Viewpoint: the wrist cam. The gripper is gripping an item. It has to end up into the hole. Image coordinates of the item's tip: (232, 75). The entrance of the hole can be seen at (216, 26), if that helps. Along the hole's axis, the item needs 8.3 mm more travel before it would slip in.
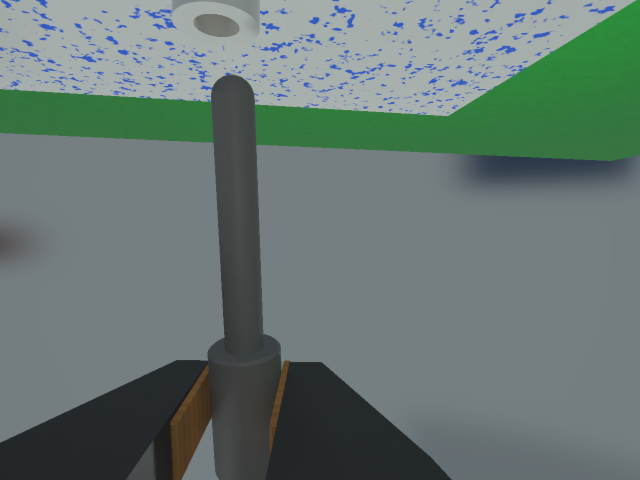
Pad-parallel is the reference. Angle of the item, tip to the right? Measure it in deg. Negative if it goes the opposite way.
-1
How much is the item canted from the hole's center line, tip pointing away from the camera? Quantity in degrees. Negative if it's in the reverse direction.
-9
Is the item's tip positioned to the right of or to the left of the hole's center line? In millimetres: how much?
2.6 mm right
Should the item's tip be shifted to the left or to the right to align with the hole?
left
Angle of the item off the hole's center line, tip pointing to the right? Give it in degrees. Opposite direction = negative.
-3
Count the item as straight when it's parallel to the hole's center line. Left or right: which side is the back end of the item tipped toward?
Right
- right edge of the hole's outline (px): (239, 29)
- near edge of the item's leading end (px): (232, 73)
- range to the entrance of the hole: 8.0 cm
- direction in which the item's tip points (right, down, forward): [-0.01, -0.98, -0.18]
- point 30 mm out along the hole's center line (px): (215, 200)
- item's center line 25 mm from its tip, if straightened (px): (230, 220)
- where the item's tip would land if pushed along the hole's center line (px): (232, 26)
